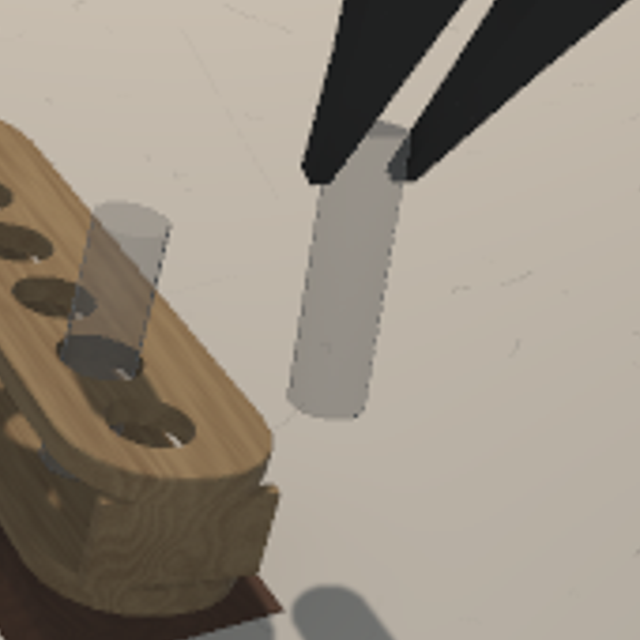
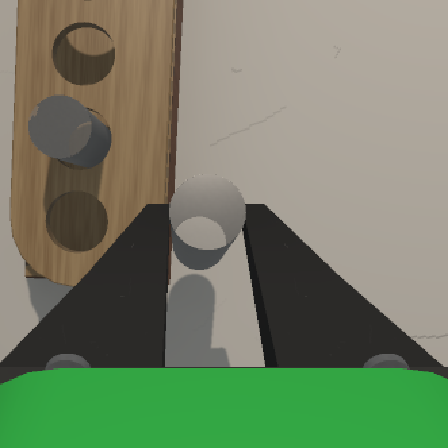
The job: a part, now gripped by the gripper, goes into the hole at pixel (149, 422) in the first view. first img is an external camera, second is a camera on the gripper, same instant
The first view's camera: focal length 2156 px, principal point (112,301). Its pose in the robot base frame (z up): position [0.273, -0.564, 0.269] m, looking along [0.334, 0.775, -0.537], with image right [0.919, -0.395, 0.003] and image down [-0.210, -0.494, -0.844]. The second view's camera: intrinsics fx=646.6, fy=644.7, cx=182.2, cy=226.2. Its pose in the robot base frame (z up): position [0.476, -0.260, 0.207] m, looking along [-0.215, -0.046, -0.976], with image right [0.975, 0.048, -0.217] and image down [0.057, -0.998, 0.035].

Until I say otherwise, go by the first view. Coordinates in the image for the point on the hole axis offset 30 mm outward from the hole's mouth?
(184,280)

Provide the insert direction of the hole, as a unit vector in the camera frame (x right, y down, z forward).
[-0.20, 0.87, 0.45]

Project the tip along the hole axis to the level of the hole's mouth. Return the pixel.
(319,425)

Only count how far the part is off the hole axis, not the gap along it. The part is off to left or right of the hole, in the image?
Right

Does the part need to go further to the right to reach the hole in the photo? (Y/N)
N

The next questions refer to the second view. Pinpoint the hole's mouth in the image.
(76,221)

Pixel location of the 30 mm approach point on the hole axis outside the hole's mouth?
(56,226)

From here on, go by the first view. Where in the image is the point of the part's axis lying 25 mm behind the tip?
(345,282)

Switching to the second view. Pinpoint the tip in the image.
(199,243)

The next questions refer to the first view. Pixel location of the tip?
(325,406)

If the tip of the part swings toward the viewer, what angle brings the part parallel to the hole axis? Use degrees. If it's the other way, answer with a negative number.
-9

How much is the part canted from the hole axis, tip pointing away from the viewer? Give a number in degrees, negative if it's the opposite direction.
-9

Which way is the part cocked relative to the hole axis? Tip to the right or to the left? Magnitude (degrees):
6° right

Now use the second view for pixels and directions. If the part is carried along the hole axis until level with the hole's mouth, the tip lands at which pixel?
(198,242)

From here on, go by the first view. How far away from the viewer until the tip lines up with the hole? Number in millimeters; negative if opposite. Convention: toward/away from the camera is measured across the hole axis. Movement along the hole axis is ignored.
-16.0

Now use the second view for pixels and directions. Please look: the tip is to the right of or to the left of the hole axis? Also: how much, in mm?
34.4 mm right

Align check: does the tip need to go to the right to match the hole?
No
